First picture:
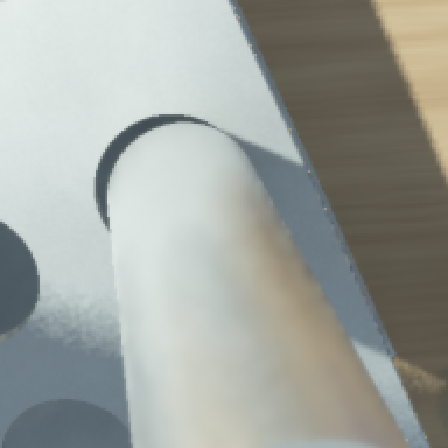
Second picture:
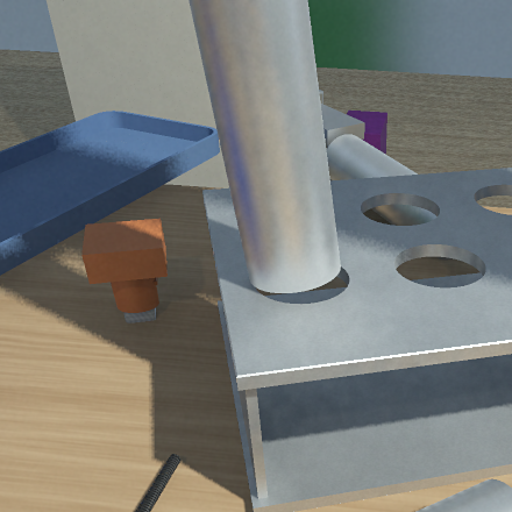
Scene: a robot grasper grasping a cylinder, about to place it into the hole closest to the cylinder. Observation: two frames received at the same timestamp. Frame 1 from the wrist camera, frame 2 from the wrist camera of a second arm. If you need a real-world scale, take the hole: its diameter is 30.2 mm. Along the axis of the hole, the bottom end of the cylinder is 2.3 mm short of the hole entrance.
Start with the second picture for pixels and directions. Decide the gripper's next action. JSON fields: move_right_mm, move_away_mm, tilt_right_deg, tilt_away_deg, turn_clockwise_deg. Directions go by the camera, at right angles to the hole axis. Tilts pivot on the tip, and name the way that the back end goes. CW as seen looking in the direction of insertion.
{"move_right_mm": 1.9, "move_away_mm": -1.0, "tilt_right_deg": 6, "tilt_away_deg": -2, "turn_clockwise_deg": 0}
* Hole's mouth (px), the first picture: x=172, y=189
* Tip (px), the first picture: x=183, y=195
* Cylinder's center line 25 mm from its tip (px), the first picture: x=197, y=242
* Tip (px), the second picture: x=295, y=271
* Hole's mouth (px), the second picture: x=301, y=279
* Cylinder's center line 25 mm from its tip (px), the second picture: x=281, y=192
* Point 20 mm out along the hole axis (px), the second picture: x=298, y=218
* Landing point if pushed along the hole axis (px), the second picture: x=295, y=277
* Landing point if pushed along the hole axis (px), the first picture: x=183, y=192

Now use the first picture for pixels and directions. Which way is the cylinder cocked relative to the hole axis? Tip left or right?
Left

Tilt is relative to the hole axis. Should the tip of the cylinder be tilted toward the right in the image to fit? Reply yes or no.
yes
